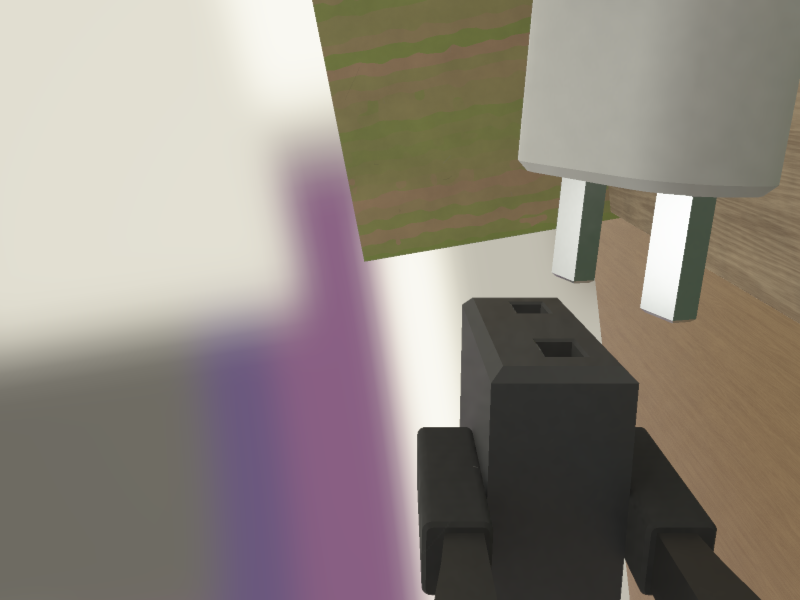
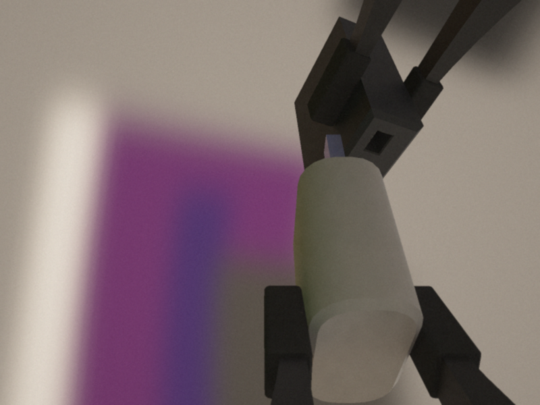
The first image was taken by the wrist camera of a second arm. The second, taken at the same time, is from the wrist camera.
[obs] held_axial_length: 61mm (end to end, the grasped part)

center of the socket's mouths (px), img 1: (543, 325)
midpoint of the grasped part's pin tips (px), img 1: (615, 296)
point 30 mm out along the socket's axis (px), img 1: (553, 118)
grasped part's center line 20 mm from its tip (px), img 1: (633, 161)
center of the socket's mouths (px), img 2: (359, 169)
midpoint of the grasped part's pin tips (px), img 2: (327, 172)
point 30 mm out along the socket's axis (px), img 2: (380, 243)
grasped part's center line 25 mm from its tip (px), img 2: (337, 233)
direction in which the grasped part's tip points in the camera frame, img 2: [-0.01, -0.68, 0.73]
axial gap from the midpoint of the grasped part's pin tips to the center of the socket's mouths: 4 mm
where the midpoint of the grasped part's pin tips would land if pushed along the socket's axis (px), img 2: (326, 163)
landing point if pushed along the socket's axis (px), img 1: (613, 322)

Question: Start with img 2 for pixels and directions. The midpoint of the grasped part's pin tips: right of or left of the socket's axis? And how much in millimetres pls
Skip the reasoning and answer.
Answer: 10 mm left

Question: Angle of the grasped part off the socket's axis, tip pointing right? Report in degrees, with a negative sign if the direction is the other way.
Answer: 1

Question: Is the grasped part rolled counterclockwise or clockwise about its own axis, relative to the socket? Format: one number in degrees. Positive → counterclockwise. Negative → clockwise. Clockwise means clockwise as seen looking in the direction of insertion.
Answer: 21

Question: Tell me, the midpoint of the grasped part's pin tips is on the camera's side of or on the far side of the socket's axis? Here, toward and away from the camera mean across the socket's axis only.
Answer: camera's side

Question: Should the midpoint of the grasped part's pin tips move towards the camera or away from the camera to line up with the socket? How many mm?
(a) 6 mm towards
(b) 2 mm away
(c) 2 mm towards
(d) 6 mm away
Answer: d

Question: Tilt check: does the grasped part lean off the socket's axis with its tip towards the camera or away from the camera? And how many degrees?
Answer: 3° away

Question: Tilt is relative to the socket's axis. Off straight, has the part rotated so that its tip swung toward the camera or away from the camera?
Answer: Away from the camera

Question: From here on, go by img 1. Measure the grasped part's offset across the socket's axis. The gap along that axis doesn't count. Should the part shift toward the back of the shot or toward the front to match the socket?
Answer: Toward the front

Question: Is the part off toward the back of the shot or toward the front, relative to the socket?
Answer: Toward the back
